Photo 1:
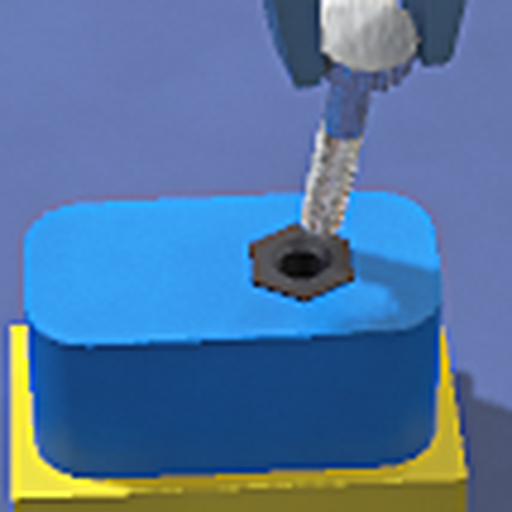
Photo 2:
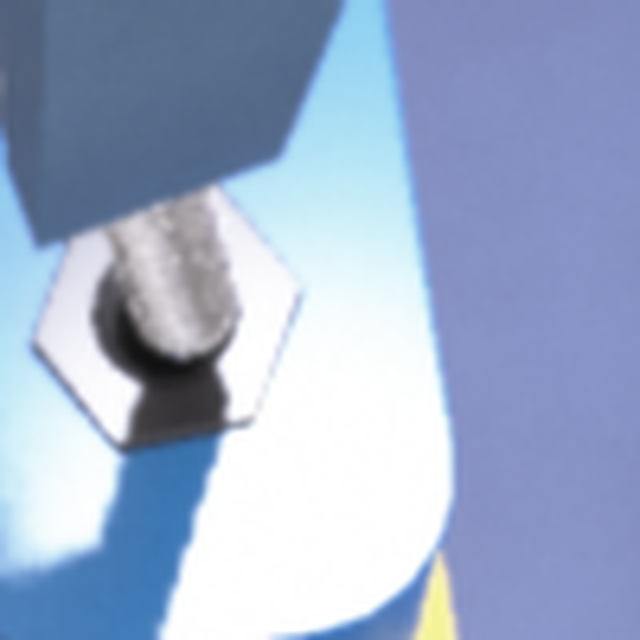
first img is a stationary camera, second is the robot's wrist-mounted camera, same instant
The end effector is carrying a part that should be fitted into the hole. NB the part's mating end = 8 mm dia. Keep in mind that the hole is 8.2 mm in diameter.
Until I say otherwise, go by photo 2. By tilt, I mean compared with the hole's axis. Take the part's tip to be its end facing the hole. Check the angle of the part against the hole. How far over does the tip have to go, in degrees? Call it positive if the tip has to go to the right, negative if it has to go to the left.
-7°
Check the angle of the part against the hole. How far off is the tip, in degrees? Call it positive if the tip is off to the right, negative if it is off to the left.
+7°
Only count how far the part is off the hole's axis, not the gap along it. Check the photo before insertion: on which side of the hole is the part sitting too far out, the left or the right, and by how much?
The right, 1.6 mm
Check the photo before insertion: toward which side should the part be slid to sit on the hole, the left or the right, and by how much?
The left, 1.6 mm
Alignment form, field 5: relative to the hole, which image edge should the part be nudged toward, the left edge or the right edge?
Left edge
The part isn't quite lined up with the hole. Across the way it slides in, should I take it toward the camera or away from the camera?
away
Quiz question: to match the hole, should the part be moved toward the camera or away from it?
Away from it
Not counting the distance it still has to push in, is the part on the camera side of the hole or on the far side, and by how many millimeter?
On the camera side, 3.5 mm.
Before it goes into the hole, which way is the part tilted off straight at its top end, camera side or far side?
Camera side
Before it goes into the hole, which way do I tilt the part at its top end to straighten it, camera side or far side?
Far side
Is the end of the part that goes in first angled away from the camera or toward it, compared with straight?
away
